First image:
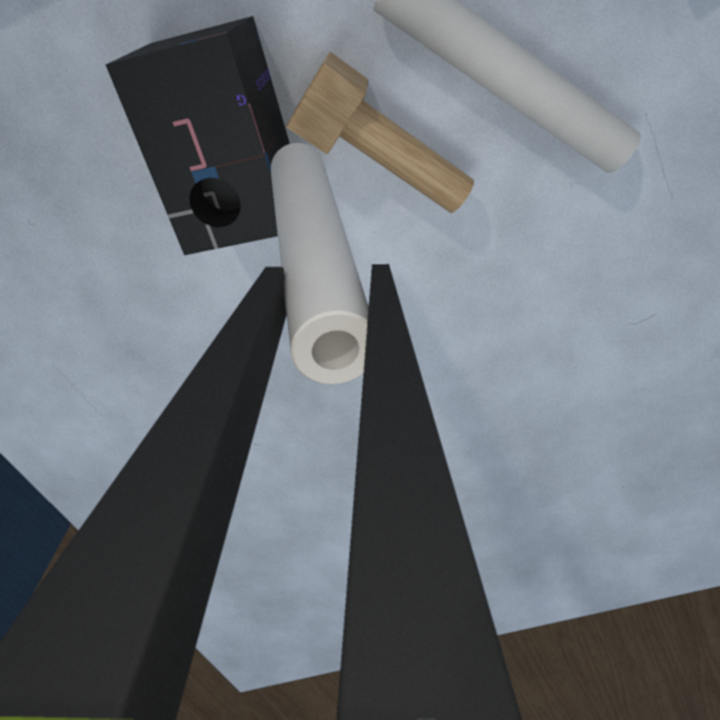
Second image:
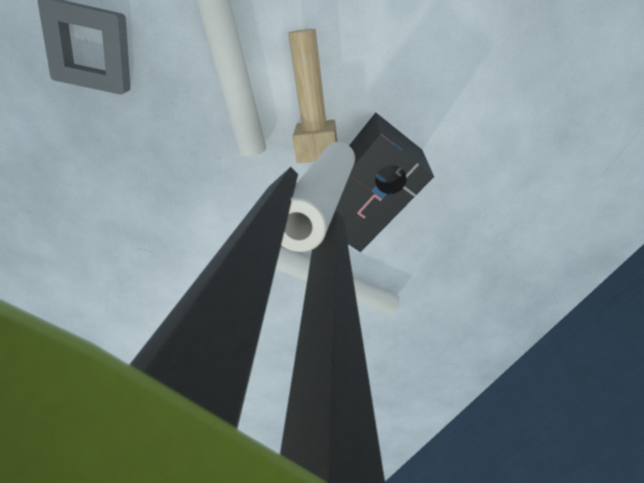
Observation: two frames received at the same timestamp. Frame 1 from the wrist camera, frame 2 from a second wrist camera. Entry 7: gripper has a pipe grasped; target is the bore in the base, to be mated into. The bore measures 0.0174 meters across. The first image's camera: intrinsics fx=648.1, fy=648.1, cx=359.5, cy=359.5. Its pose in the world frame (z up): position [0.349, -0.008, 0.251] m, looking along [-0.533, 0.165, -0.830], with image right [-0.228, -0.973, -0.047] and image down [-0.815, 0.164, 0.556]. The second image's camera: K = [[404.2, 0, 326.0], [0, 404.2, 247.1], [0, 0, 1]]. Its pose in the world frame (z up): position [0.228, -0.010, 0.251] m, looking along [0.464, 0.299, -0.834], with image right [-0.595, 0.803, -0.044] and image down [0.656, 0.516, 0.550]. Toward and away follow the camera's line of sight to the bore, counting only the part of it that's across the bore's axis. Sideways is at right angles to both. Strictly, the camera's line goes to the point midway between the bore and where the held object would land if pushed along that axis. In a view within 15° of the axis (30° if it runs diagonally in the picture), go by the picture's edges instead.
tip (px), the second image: (338, 158)
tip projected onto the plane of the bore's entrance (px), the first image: (299, 165)
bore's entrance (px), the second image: (390, 180)
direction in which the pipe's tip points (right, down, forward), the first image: [-0.15, -0.57, 0.81]
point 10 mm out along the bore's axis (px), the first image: (207, 214)

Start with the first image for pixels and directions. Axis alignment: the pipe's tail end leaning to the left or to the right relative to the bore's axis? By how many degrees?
right, 10.3°

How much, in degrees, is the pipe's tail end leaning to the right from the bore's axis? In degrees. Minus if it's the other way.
+10.3
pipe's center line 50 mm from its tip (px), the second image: (324, 182)
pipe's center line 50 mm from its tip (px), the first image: (311, 236)

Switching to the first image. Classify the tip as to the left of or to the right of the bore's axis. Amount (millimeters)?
right, 18.0 mm

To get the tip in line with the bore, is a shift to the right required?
no
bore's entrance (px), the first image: (215, 203)
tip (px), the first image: (297, 170)

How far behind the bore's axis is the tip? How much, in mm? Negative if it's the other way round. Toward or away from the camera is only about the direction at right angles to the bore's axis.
-26.5

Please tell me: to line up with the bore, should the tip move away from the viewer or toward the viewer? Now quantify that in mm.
away, 26.5 mm
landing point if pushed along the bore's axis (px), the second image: (338, 155)
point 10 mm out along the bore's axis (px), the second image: (392, 187)

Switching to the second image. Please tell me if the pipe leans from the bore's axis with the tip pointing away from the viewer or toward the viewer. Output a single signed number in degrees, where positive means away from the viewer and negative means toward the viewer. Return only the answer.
+10.3

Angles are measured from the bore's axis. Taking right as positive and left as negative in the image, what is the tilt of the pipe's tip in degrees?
4.6°

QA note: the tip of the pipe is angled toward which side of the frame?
Right
